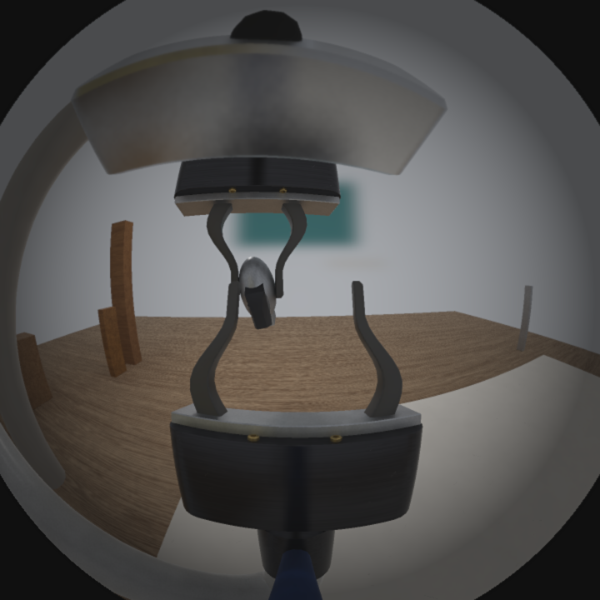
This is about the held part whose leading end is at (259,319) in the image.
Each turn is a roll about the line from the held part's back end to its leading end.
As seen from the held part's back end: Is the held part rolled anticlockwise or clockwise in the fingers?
clockwise
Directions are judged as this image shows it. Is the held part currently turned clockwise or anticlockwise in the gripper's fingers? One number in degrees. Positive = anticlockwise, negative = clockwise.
11.6
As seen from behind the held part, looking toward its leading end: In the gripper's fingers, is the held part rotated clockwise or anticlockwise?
clockwise
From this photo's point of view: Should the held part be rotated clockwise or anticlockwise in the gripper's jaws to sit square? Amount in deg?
11.6° clockwise
